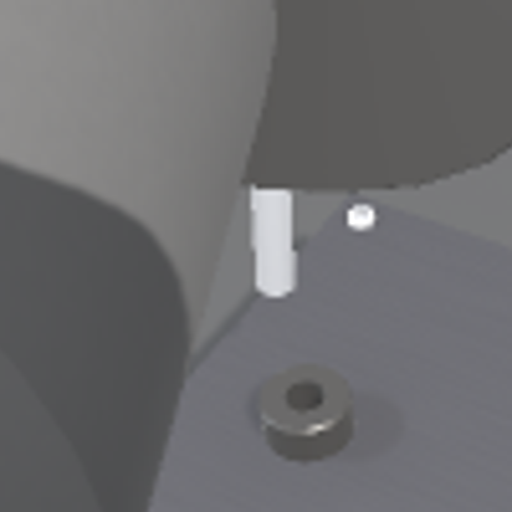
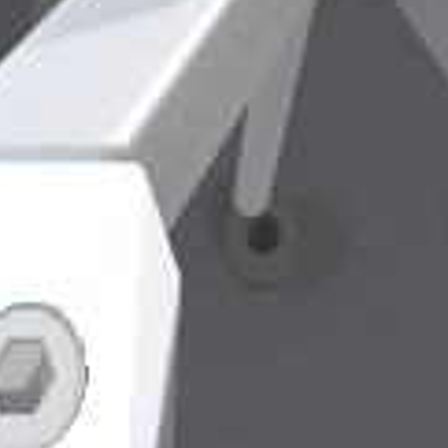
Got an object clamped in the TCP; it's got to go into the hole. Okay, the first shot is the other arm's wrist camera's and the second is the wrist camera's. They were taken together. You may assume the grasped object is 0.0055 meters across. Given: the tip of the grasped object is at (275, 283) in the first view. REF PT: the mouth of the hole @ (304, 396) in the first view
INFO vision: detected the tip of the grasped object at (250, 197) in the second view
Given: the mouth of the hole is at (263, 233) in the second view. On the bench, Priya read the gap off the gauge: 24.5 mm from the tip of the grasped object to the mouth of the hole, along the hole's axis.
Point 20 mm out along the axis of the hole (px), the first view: (291, 305)
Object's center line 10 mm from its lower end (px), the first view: (273, 233)
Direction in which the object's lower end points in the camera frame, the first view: [-0.05, 0.70, 0.71]
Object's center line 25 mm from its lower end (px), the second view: (260, 150)
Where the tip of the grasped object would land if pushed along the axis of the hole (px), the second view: (253, 233)
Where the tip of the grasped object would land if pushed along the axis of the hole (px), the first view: (293, 395)
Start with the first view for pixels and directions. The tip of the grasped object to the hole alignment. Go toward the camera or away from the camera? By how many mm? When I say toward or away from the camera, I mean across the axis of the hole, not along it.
0.5 mm toward
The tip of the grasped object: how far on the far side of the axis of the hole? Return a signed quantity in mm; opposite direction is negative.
0.5
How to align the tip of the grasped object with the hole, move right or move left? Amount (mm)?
1.7 mm right
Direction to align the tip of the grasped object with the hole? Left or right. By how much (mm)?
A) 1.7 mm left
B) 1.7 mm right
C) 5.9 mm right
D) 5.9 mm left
B
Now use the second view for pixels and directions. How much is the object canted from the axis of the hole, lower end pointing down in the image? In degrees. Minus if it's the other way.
0
